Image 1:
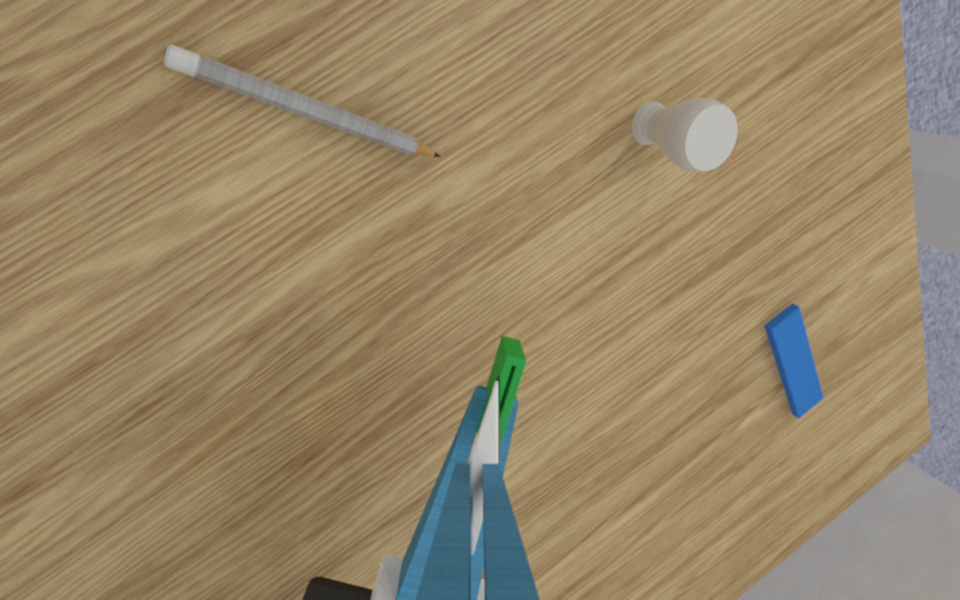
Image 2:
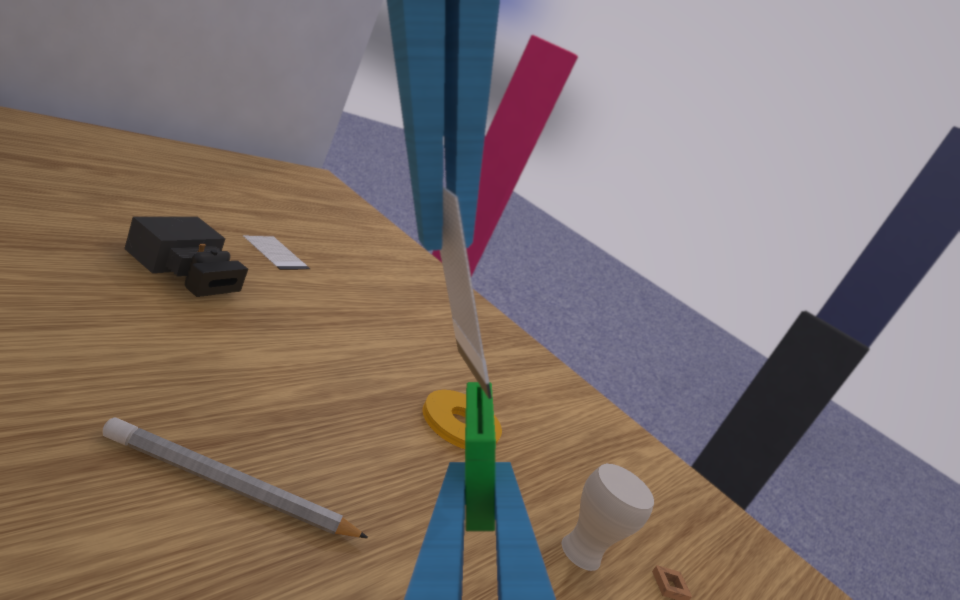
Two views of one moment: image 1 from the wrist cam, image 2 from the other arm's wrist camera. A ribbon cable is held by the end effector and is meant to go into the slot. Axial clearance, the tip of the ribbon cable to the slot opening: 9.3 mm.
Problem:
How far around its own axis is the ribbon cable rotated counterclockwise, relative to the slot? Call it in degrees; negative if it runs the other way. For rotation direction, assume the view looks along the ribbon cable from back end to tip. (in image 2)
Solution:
16

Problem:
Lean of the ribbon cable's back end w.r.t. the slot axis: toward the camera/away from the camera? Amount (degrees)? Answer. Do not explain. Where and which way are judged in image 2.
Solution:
toward, 7°

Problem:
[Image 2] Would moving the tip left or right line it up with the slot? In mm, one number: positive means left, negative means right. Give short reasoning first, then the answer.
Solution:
Tip at (473,372), slot at (479,407)
Gap along the axis ≈ 9.3 mm
Pushed straight in, it lands at (473,408)
Its miss has a component of 5.9 px left
Scale that way ≈ 4.04 px/mm
Offset = 5.9 / 4.04 = 1.5 mm
Answer: -1.5
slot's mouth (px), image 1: (501,404)
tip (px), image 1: (498,415)
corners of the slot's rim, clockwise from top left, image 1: (512,365), (515,366), (491,442), (488,441)
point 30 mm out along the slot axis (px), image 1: (507,445)
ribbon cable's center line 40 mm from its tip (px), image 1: (476,490)
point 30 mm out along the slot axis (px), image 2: (479,290)
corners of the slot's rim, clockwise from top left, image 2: (476,385), (481,385), (482,433), (477,433)
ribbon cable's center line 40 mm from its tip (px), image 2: (445,214)
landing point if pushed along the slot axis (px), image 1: (497,404)
